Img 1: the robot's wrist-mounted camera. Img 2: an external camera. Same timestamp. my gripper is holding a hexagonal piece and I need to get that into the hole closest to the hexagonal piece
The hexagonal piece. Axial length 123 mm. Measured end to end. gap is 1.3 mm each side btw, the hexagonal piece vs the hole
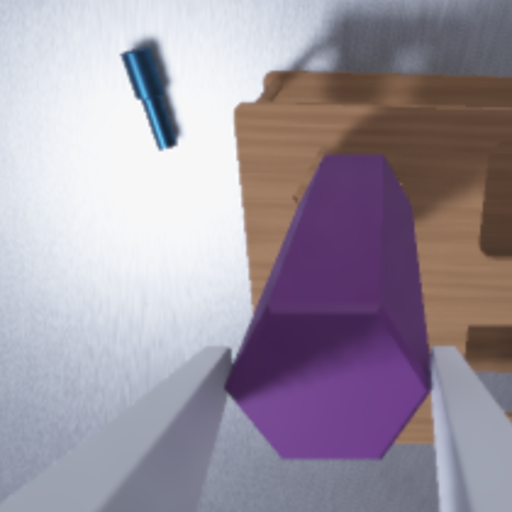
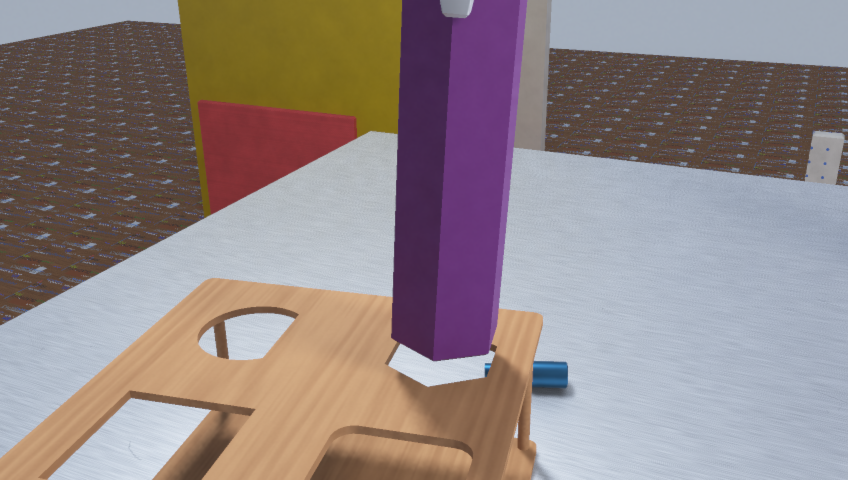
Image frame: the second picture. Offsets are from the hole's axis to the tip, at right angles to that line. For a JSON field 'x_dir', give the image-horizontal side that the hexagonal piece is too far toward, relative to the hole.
right
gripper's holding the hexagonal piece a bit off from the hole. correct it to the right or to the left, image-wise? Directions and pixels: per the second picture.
to the left
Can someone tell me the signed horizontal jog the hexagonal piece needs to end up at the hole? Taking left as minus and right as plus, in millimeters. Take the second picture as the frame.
-1.1 mm
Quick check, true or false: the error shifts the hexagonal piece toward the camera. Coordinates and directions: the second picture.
True
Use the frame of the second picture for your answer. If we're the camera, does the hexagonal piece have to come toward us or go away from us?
away from us
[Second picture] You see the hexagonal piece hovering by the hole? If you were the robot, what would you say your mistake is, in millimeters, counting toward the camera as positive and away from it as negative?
+2.0 mm
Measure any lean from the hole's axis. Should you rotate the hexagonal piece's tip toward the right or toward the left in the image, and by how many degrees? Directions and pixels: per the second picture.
Toward the right, 3.2°
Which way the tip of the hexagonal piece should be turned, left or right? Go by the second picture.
It should be turned to the right.
